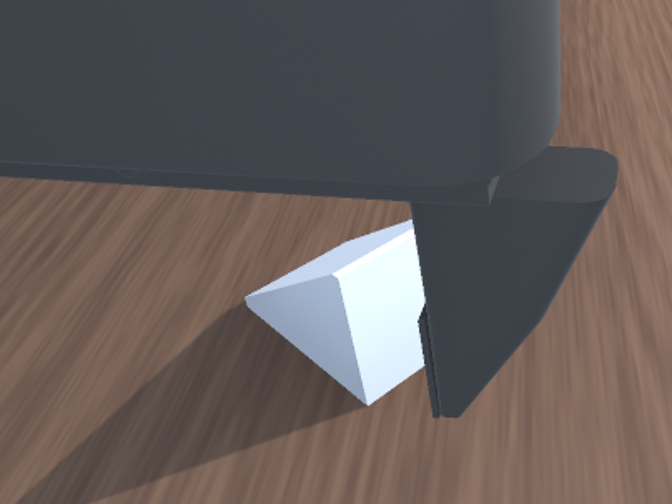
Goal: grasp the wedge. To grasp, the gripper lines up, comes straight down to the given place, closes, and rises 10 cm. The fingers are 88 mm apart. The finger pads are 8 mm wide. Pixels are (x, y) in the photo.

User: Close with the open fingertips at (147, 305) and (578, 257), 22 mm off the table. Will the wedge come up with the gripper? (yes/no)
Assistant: no
